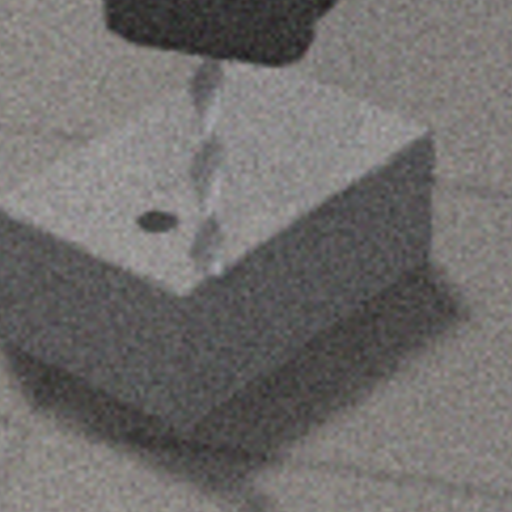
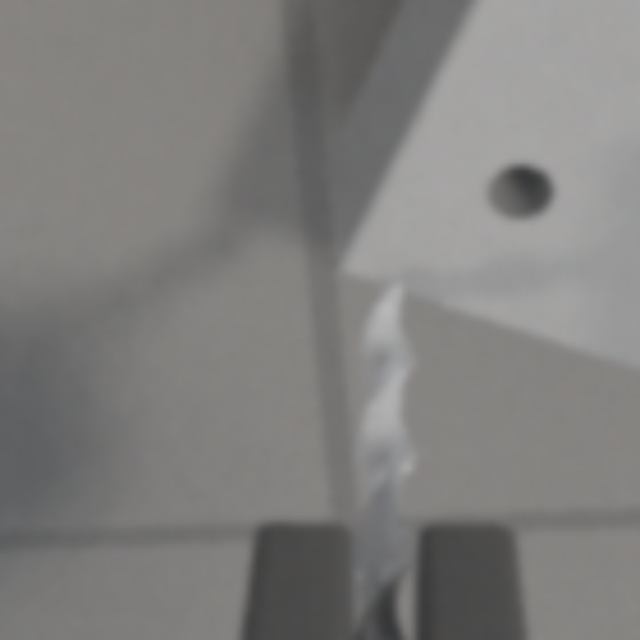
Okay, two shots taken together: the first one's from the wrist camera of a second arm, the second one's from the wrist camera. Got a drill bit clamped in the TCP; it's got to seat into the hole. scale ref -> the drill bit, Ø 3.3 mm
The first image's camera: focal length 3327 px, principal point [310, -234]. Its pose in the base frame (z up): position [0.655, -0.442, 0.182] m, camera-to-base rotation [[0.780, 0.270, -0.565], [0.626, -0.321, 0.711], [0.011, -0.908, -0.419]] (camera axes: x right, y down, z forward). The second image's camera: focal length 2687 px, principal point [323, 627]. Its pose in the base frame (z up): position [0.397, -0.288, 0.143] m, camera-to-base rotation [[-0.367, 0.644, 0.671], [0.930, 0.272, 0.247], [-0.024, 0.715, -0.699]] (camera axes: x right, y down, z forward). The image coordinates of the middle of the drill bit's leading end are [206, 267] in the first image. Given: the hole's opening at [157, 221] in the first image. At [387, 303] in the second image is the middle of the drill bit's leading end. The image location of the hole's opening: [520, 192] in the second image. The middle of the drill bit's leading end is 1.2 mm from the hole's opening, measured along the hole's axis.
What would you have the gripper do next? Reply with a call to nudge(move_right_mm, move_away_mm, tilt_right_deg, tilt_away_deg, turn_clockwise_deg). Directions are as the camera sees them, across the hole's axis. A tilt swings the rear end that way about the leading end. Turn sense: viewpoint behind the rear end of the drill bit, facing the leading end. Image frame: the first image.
nudge(-4.5, 9.6, 0, 0, 0)
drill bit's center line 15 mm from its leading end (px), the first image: [206, 123]
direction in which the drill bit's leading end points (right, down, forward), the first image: [-0.01, 0.91, 0.42]
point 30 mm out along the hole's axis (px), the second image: [536, 549]
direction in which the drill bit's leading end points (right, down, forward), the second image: [0.02, -0.72, 0.70]
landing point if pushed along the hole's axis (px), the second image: [388, 290]
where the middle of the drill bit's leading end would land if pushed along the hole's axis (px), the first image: [206, 279]
